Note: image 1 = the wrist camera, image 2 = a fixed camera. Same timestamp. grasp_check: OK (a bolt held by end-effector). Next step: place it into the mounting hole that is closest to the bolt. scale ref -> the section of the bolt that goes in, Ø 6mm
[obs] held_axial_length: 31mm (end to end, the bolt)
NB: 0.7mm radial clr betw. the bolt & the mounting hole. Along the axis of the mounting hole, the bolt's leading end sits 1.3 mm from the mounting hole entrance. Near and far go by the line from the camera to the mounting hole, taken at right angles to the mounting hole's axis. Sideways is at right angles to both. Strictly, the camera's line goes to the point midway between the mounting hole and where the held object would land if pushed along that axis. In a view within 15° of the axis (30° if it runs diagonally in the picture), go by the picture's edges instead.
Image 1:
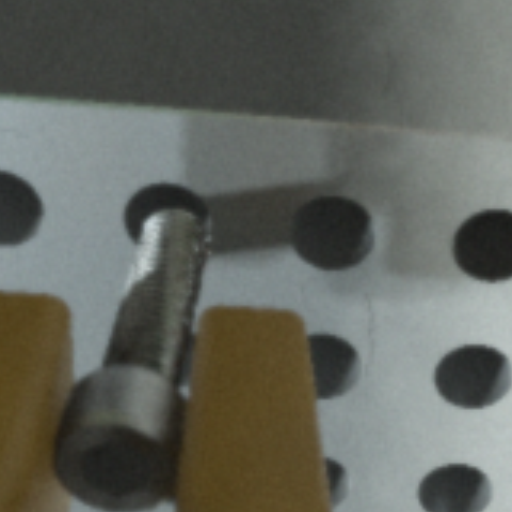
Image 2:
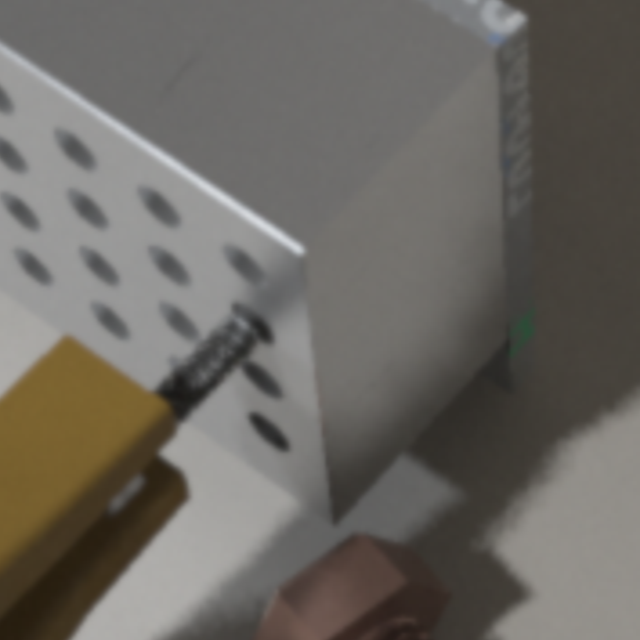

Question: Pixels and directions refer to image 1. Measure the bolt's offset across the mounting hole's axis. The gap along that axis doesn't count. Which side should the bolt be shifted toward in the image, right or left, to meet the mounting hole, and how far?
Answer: Left, 1.0 mm
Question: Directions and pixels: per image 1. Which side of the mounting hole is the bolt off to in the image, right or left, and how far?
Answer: Right, 1.0 mm
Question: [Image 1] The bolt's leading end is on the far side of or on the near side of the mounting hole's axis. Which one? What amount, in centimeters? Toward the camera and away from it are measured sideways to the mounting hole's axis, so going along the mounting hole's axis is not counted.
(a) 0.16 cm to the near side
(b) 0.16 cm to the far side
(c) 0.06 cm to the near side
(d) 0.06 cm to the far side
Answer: d
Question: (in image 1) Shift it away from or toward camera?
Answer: Toward
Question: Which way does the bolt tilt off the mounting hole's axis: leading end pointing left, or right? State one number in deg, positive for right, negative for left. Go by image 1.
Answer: 2
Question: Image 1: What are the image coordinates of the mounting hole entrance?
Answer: (167, 221)
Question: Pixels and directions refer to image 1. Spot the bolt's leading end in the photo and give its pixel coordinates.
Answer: (176, 238)
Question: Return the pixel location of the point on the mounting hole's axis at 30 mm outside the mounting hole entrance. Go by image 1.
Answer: (125, 444)
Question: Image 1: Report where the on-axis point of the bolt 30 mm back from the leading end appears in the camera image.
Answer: (117, 465)
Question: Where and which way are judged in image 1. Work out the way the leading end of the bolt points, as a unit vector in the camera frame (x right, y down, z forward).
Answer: [0.02, -0.62, 0.78]
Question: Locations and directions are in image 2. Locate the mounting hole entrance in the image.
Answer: (253, 323)
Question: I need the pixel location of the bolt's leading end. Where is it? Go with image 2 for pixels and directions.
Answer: (242, 331)
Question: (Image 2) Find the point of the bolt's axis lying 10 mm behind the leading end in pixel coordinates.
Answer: (191, 382)
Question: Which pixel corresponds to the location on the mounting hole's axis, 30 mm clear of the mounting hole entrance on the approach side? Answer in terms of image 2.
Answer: (98, 487)
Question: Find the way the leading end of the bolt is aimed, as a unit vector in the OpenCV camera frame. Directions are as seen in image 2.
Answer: [0.62, -0.67, 0.41]
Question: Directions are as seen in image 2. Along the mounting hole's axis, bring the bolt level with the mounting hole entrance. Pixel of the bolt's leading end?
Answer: (249, 324)
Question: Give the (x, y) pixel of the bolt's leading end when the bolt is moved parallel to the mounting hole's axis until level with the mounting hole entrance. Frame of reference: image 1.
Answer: (178, 230)
